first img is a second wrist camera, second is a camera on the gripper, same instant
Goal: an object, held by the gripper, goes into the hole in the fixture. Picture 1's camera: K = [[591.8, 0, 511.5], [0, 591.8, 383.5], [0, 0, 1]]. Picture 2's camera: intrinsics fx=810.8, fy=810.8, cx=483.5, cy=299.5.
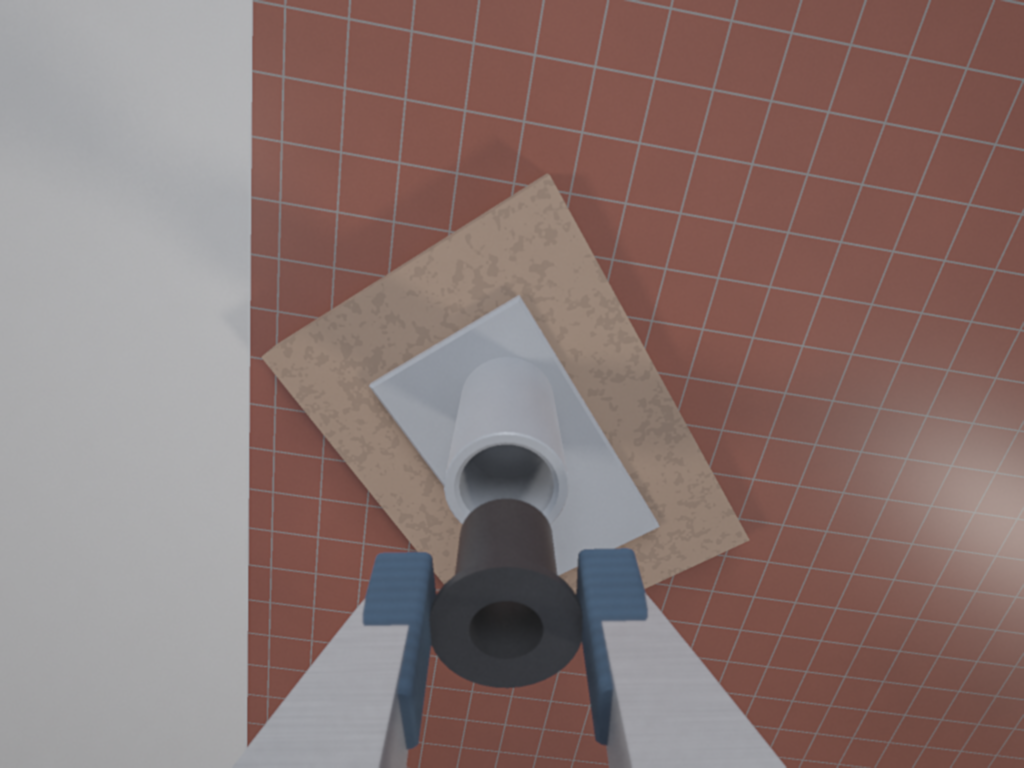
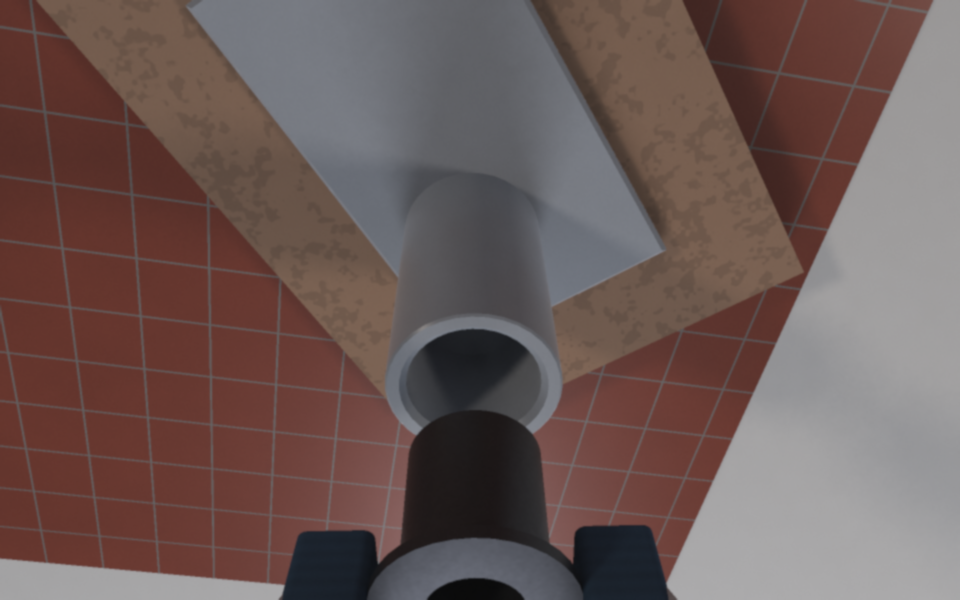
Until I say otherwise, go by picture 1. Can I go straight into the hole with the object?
Yes. It's lined up and straight, so slide it straight in.
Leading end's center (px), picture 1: (506, 538)
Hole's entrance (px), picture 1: (506, 489)
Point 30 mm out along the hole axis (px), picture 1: (505, 568)
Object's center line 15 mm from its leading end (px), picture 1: (506, 584)
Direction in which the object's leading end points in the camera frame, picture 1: [-0.01, -0.37, 0.93]
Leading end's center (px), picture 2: (474, 460)
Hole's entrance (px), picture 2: (473, 388)
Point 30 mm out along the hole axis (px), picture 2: (475, 521)
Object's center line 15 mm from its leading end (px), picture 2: (475, 537)
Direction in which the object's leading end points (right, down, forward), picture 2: [-0.01, -0.55, 0.83]
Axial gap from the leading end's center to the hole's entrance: 19 mm
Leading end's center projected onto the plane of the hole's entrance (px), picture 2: (473, 383)
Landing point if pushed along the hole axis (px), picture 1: (506, 492)
